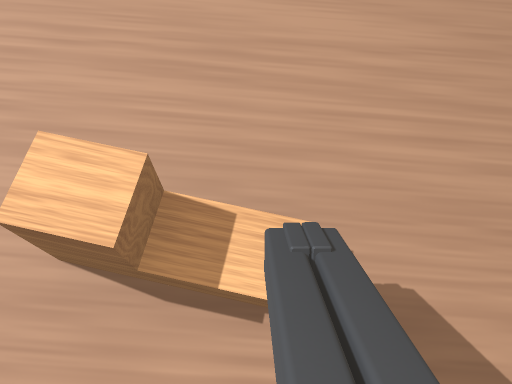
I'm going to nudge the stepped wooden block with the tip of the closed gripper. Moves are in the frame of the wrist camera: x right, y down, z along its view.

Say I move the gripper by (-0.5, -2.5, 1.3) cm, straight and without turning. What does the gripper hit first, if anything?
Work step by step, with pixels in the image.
Path of the gripper's tip: (300, 250) to (280, 175)
Height above the table: 3.2 cm to 2.9 cm
Nothing is in the way.
Answer: Nothing

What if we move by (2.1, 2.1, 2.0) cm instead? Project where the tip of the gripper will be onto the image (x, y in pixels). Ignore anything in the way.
(349, 299)

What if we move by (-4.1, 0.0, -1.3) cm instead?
(165, 256)
